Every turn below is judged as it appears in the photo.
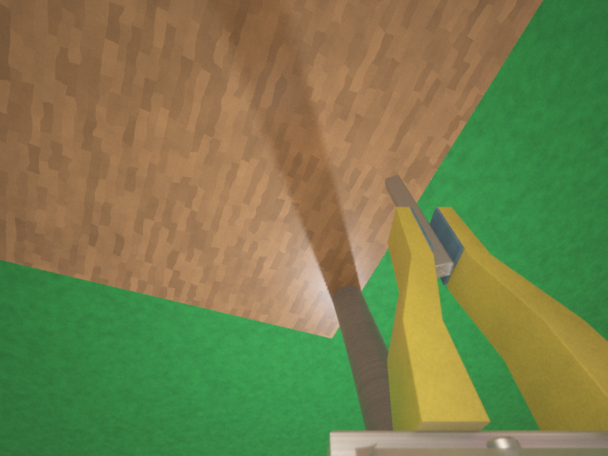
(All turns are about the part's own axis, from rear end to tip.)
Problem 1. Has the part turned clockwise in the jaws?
no
